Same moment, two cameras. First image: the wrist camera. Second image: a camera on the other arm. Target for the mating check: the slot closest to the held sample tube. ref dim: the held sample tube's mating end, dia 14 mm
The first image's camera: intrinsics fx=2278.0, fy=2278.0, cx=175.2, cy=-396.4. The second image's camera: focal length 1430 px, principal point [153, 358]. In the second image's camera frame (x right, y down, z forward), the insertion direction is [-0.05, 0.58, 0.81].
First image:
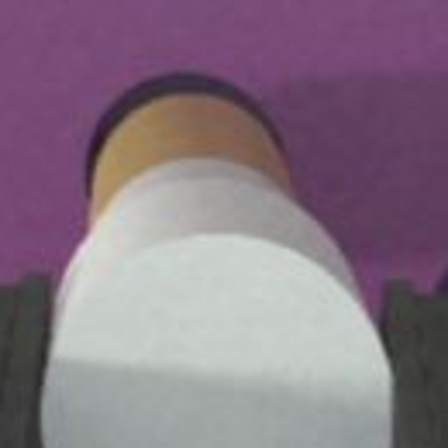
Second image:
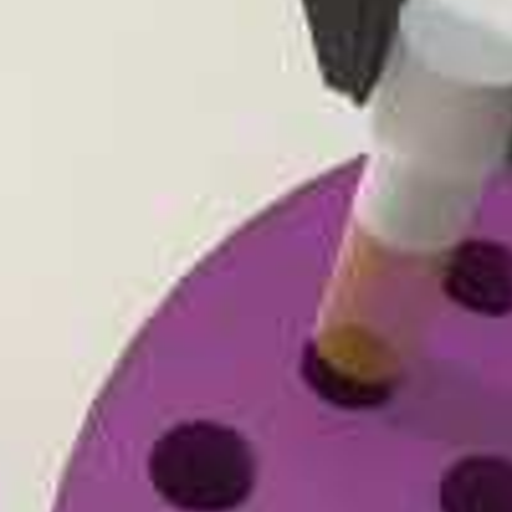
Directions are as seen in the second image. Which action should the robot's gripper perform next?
Tilt the held sample tube's tail end 2° left, pivoting on its tip. Then slide it straight in.
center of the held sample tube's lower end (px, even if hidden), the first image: [190, 189]
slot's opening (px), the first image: [185, 173]
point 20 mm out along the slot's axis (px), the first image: [180, 234]
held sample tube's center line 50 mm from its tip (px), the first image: [213, 372]
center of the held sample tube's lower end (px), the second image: [362, 343]
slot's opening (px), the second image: [352, 366]
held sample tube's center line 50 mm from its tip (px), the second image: [457, 82]
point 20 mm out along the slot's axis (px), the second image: [376, 280]
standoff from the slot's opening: 0.59 cm
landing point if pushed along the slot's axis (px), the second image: [355, 367]
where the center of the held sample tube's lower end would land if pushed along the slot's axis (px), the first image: [191, 173]
